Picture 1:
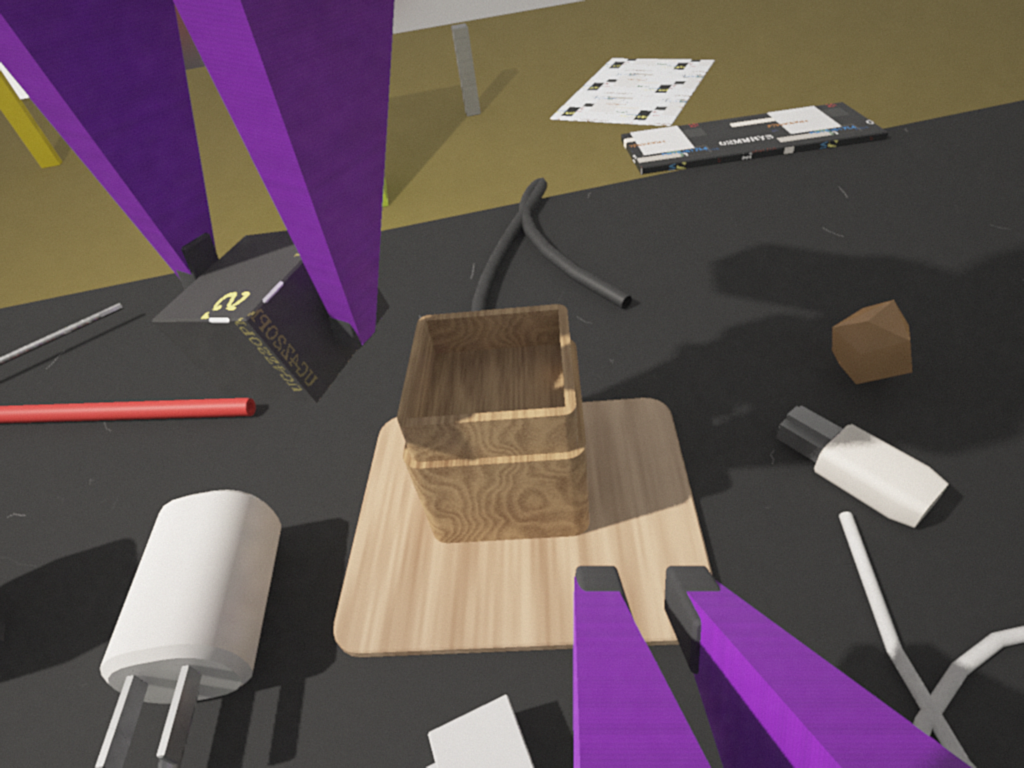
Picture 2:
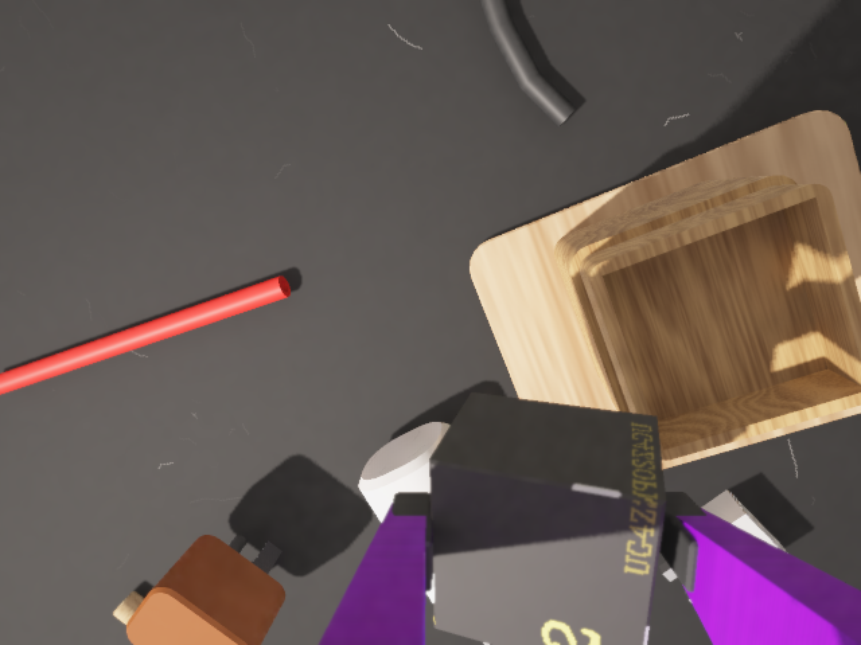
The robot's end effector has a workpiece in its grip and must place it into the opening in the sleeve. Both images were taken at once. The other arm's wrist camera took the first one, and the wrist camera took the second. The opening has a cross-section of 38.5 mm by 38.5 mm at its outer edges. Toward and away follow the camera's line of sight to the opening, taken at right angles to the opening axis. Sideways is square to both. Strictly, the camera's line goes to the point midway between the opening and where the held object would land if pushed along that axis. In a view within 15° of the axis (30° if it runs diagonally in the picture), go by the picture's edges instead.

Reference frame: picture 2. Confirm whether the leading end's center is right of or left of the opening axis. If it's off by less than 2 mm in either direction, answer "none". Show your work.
Leading end at (554, 479), opening at (734, 332)
Gap along the axis ≈ 15.6 mm
Pushed straight in, it lands at (547, 441)
Its miss has a component of 175.5 px left
Scale that way ≈ 5.22 px/mm
Offset = 175.5 / 5.22 = 33.6 mm
=> left
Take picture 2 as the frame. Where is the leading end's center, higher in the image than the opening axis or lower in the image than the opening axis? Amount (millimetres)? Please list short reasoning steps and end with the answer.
Leading end at (554, 479), opening at (734, 332)
Gap along the axis ≈ 15.6 mm
Pushed straight in, it lands at (547, 441)
Its miss has a component of 116.5 px down in the image
Scale that way ≈ 4.75 px/mm
Offset = 116.5 / 4.75 = 24.5 mm
=> lower, 24.5 mm
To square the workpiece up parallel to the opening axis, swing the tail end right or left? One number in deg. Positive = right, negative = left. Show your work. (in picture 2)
Leading end at (554, 479)
20 mm back along its center line: (538, 556)
If it were straight, that would be at (568, 551)
The difference has a component of 29.5 px left
At about 7.05 px/mm, that's 29.5 / 7.05 = 4.2 mm
Its tail end leans asin(4.2 / 20) = 12° that way, so its leading end points right
=> 12
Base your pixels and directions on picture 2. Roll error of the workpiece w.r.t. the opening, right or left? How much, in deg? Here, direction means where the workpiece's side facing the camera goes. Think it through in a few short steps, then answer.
Across its leading end, its midline runs from (474, 465) to (644, 495)
Matched to the opening, that would run from (479, 492) to (640, 465)
So it's rolled about 22° right
=> right, 22°
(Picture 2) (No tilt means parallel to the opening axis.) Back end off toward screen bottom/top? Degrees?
Toward screen bottom, 5°
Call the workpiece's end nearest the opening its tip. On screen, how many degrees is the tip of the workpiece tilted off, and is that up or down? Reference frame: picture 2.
5°, up
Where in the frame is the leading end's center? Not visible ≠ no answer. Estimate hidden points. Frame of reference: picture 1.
(309, 351)
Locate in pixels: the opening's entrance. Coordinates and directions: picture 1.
(488, 359)
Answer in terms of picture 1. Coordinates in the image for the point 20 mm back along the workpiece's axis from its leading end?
(256, 284)
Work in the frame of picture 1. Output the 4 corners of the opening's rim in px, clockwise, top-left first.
(426, 320), (558, 309), (565, 407), (406, 418)
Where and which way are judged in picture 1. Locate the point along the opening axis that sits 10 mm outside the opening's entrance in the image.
(482, 329)
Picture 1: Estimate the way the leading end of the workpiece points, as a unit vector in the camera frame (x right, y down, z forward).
[0.33, 0.68, 0.65]
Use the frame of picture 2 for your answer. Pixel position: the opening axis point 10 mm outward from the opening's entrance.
(759, 347)
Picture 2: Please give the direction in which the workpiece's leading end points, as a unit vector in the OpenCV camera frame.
[0.33, -0.30, 0.89]
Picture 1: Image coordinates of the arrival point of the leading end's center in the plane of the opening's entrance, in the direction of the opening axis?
(331, 397)
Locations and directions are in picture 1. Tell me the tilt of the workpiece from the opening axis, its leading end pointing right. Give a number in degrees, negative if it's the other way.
12
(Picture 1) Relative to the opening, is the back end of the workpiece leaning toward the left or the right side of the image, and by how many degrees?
Toward the left side, 12 degrees
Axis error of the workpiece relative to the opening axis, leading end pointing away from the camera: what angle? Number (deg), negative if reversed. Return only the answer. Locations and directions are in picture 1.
-5
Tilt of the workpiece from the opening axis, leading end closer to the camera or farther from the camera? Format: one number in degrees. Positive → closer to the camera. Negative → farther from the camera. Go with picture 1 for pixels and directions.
5
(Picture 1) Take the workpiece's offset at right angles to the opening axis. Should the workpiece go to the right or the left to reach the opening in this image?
The right
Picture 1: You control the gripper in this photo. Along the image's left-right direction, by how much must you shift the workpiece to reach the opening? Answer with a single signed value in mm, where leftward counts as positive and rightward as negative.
-41.3 mm
